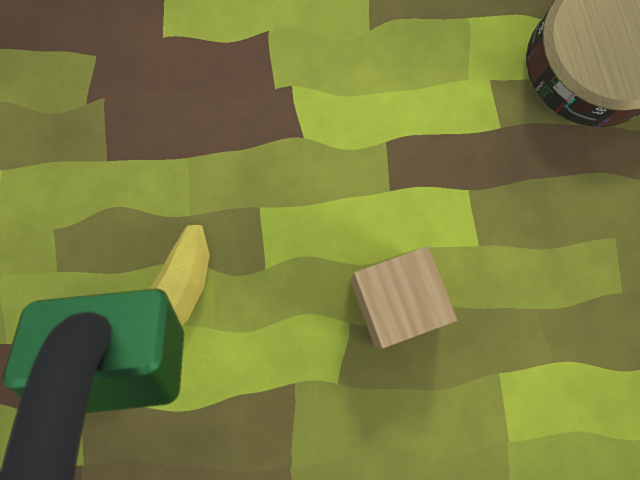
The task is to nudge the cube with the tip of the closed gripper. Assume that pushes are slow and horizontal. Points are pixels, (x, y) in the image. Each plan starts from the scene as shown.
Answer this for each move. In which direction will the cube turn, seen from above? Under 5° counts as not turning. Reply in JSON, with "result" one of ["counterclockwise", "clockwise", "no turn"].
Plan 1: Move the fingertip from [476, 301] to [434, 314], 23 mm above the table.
{"result": "clockwise"}
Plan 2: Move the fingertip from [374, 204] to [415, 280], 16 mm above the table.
{"result": "clockwise"}
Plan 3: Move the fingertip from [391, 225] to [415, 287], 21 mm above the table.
{"result": "clockwise"}
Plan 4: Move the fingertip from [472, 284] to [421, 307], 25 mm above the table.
{"result": "clockwise"}
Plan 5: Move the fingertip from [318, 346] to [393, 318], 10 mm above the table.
{"result": "counterclockwise"}
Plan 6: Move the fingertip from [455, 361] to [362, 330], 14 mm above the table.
{"result": "clockwise"}
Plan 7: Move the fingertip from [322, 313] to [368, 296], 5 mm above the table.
{"result": "clockwise"}
